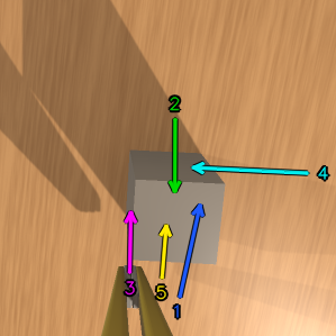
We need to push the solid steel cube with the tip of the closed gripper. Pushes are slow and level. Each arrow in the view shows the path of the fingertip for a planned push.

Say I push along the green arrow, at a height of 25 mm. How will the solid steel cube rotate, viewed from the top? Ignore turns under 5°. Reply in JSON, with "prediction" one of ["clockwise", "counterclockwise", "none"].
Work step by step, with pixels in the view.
The push goes from (175, 119) to (174, 191).
In the view, it goes mostly down.
The center of mass is at (168, 201). Projected to the push's height, it's at (173, 215).
The push's line passes through the center of mass.
Pushing down, through the center of mass, slides it with almost no turn.
Answer: {"prediction": "none"}
